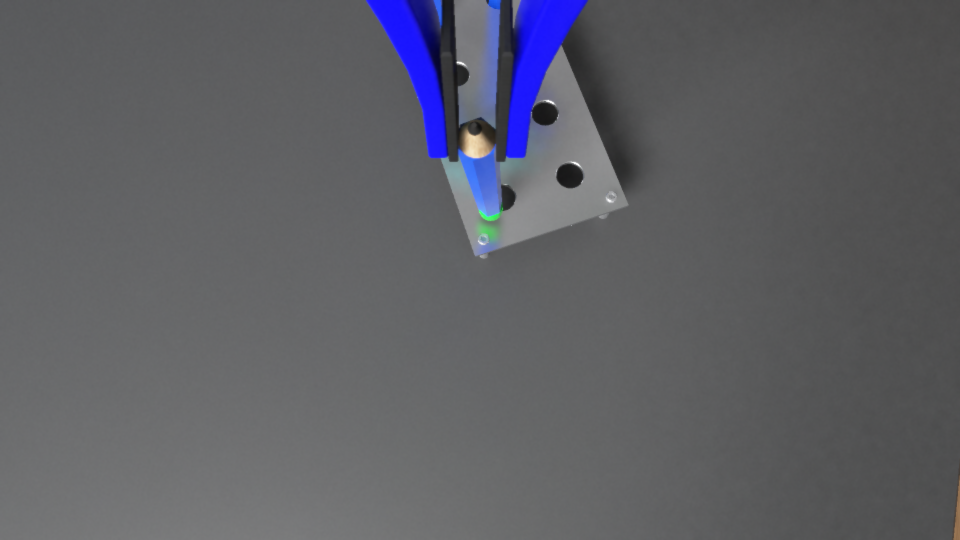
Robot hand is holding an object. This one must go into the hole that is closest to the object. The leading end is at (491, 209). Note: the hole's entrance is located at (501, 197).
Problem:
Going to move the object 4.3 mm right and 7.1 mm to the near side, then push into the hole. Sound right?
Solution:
No. That move goes the wrong way. Tilt the object's tail end 12.7° to the far side, pivoting on its leading end. Move the object 4.3 mm right and 7.1 mm to the far side. Then push it straight in.
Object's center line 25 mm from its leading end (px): (489, 200)
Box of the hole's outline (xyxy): [488, 184, 515, 210]
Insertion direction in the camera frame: [0.02, 0.24, 0.97]
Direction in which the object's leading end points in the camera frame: [0.05, 0.02, 1.00]
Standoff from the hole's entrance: 4.7 mm
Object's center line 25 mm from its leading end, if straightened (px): (491, 186)
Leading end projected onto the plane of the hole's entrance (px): (490, 213)
